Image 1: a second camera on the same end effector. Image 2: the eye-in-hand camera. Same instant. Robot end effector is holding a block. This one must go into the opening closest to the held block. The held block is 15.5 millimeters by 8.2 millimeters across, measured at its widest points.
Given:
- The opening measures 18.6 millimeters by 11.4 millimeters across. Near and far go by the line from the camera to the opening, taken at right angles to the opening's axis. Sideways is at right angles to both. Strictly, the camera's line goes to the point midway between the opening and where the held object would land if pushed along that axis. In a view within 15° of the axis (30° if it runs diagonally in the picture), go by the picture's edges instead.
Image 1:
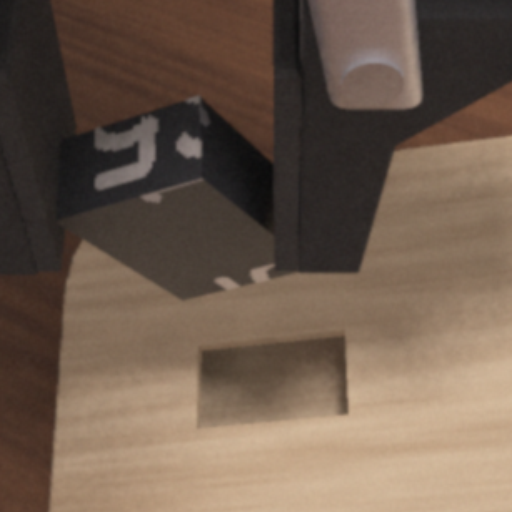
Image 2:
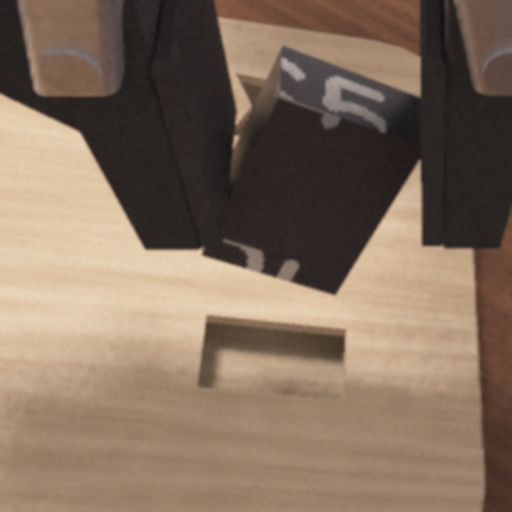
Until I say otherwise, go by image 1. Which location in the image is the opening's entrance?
[271, 378]
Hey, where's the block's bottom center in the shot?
[245, 249]
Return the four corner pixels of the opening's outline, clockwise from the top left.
[198, 344], [345, 329], [348, 414], [196, 428]
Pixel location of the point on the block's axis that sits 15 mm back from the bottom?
[170, 193]
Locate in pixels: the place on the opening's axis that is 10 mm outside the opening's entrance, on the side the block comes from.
[253, 343]
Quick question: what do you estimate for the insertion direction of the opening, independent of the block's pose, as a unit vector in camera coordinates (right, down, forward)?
[0.19, 0.44, 0.88]
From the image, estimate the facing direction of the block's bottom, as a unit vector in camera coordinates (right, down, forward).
[0.44, 0.29, 0.85]
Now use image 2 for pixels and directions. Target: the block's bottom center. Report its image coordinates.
[271, 250]
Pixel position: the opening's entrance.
[274, 357]
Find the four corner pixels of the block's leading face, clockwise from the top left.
[207, 204], [335, 245], [335, 296], [201, 255]
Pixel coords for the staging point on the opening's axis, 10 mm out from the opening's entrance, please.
[281, 312]
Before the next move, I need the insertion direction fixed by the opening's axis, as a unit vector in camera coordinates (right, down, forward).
[-0.20, 0.59, 0.78]
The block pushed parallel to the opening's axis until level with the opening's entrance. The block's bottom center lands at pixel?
[252, 375]
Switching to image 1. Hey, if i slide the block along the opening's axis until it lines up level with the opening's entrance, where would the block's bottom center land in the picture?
[291, 353]
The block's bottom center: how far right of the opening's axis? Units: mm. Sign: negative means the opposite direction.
4
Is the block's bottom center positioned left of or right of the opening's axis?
right
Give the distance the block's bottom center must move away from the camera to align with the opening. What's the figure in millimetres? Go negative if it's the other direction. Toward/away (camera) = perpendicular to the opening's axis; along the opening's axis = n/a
-2
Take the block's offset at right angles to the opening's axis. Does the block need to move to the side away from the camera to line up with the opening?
No
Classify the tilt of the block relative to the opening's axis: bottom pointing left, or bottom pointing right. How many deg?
16.7° right
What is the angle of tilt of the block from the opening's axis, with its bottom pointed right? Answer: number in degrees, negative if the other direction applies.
16.7
